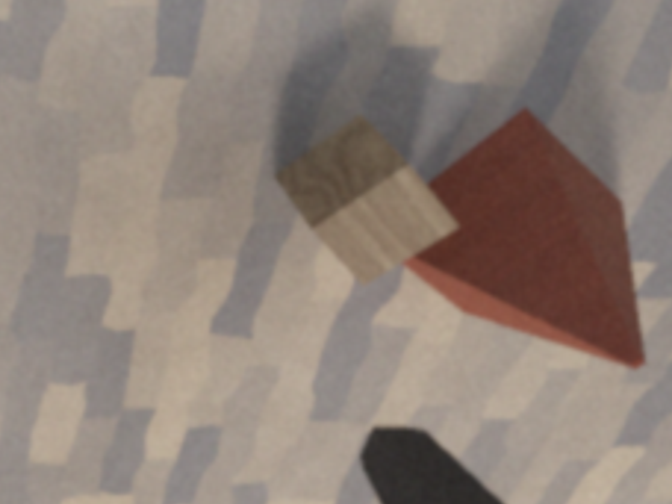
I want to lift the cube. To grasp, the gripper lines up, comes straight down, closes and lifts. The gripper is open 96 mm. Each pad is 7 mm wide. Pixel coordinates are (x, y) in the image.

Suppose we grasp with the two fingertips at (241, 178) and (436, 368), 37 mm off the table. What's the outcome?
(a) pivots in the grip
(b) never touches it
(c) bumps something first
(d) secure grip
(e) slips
b
